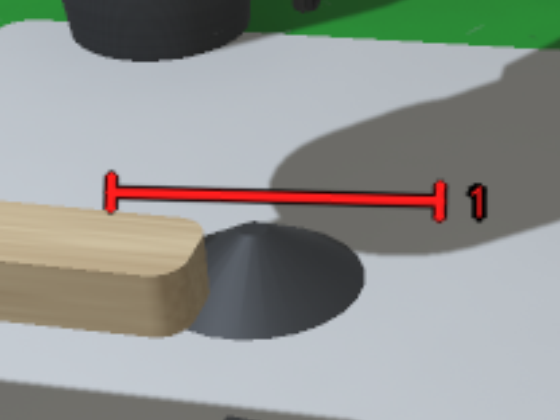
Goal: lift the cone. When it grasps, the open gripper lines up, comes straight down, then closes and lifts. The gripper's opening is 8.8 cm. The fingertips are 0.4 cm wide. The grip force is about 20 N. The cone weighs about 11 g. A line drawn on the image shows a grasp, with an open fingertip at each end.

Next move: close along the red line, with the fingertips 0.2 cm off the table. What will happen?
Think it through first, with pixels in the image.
Open fingertips: [111, 192] and [439, 201]
Way in: clear.
Between the pads: nothing. They close 1.2 cm to the side of it.
Answer: The fingers miss it, and close on air.
